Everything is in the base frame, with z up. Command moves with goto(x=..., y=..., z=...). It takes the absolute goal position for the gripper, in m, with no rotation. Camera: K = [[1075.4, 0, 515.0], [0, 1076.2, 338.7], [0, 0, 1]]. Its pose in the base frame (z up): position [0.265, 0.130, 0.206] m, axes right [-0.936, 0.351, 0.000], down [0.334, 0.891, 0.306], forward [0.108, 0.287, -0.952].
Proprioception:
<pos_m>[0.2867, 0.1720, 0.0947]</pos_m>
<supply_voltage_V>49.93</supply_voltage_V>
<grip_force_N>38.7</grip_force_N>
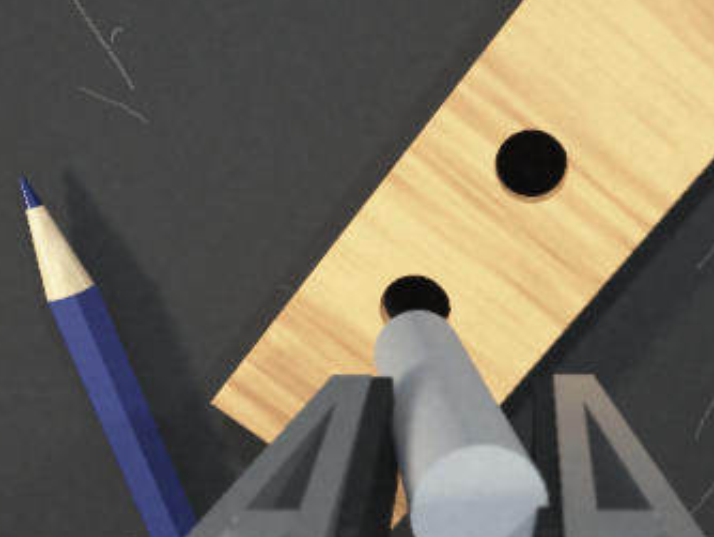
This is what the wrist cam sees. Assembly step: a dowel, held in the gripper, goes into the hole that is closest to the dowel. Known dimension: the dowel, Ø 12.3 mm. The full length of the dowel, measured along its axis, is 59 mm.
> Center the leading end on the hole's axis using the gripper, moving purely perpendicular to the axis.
goto(x=0.2922, y=0.1753, z=0.0947)
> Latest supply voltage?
49.93 V
